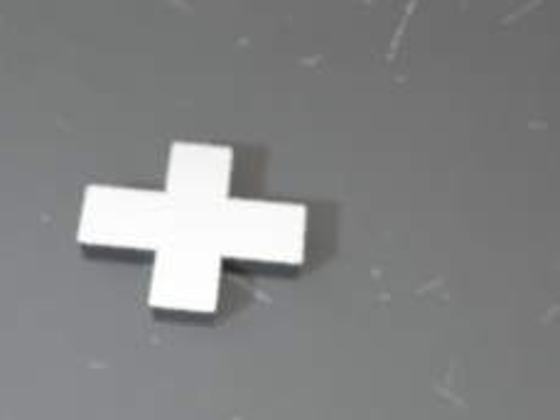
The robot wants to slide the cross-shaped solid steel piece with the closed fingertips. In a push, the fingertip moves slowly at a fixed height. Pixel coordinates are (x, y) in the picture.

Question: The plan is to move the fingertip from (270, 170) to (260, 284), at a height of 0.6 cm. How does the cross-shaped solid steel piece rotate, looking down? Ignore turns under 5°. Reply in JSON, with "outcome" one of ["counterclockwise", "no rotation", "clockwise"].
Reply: {"outcome": "clockwise"}

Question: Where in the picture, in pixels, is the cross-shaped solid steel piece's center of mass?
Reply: (193, 233)
